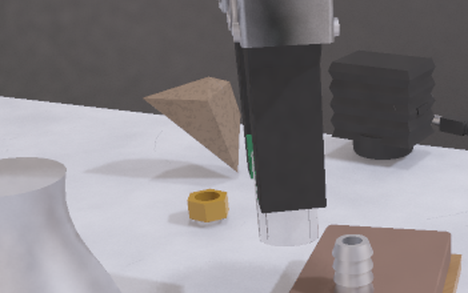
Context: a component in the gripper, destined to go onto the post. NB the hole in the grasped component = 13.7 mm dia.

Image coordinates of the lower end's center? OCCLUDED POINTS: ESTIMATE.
(289, 237)

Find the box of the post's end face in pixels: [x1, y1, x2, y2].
[335, 234, 368, 247]

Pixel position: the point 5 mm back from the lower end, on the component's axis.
(288, 222)

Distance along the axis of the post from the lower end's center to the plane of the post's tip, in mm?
1.2 mm

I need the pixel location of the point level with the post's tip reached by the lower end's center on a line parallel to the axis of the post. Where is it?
(289, 240)

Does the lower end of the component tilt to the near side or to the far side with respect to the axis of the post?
Near side

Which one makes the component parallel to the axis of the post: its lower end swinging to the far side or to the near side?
Far side

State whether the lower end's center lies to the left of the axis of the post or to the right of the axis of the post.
Left

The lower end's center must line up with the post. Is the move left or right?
Right
